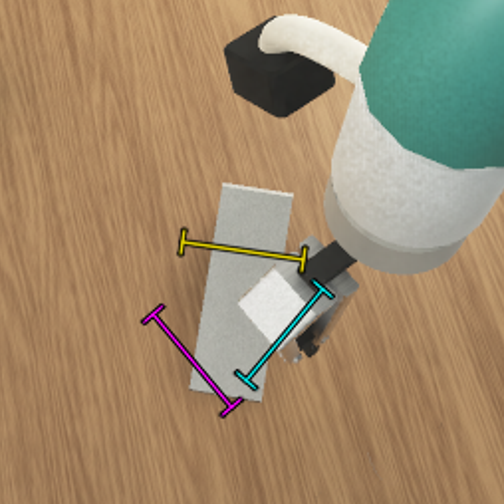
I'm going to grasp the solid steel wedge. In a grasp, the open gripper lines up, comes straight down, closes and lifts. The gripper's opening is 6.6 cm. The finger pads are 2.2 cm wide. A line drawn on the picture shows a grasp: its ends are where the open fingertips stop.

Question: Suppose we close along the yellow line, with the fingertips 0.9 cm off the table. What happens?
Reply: It's held firmly, and lifts cleanly.
